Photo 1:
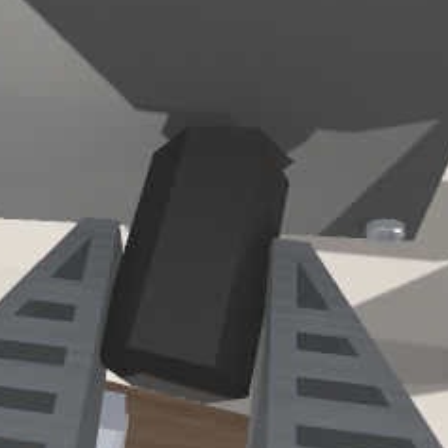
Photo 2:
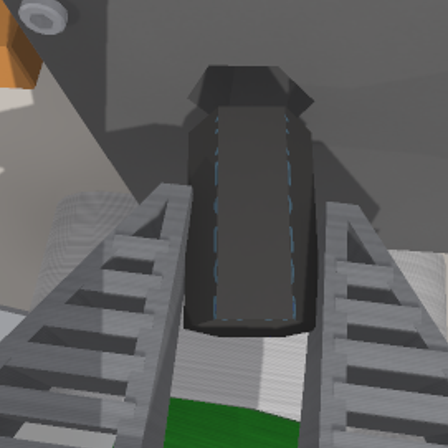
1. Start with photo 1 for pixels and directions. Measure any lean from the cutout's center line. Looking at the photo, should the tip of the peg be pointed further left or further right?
It should be pointed further left.
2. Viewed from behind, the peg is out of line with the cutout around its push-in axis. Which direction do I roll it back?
Counterclockwise
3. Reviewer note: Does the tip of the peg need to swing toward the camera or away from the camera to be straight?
The tip needs to swing 3.4° toward the camera.
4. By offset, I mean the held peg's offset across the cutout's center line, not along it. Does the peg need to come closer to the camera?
No.
